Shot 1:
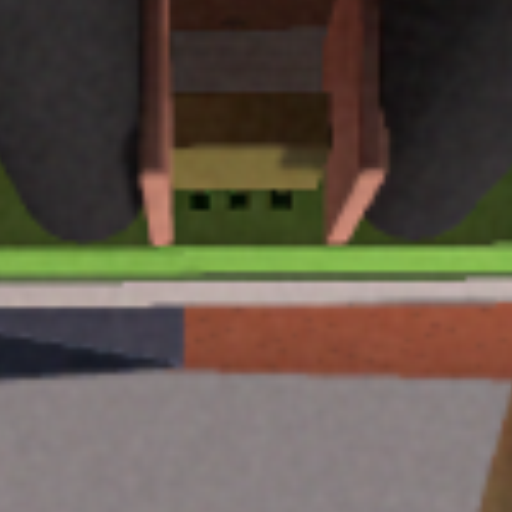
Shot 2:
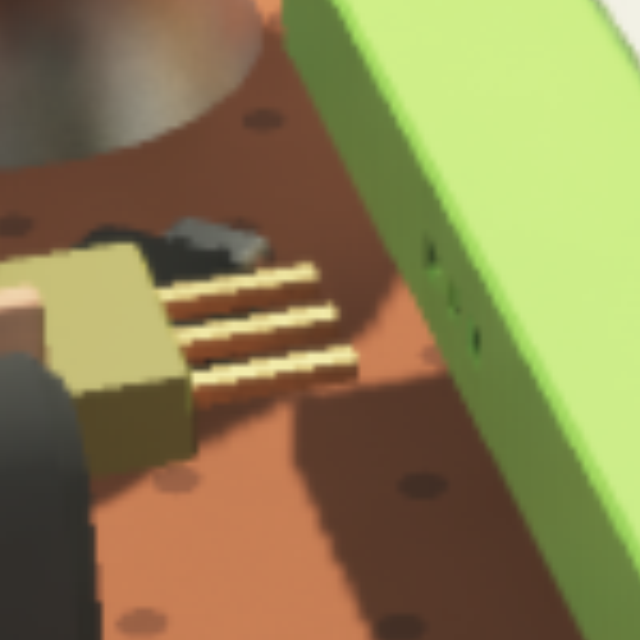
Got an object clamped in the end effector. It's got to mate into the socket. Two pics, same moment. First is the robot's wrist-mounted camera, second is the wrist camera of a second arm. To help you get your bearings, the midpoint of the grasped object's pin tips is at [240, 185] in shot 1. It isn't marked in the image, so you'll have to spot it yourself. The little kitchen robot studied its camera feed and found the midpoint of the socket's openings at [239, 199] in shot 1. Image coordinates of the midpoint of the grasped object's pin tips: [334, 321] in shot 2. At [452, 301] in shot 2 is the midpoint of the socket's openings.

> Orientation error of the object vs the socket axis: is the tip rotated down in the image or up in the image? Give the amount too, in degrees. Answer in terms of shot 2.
0°
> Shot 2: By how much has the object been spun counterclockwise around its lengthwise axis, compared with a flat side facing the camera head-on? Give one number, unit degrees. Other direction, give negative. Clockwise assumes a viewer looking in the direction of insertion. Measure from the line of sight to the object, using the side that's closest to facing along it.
-32
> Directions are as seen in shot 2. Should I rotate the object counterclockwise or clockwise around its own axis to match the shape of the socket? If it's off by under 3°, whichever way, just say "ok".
ok
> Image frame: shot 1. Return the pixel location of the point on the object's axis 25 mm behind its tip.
[249, 129]
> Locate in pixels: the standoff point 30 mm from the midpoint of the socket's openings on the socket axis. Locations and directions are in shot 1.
[250, 135]
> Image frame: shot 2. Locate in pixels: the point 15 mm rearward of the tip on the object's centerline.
[93, 360]
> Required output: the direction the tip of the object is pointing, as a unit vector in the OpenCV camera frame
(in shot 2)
[0.95, -0.16, 0.26]
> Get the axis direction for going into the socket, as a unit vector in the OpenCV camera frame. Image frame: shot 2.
[0.95, -0.16, 0.26]
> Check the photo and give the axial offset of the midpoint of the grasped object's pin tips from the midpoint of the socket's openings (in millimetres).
7.5 mm
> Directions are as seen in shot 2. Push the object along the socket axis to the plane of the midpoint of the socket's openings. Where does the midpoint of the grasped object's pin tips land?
[453, 302]
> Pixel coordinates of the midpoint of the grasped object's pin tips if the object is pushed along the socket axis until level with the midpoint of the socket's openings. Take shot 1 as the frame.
[238, 199]
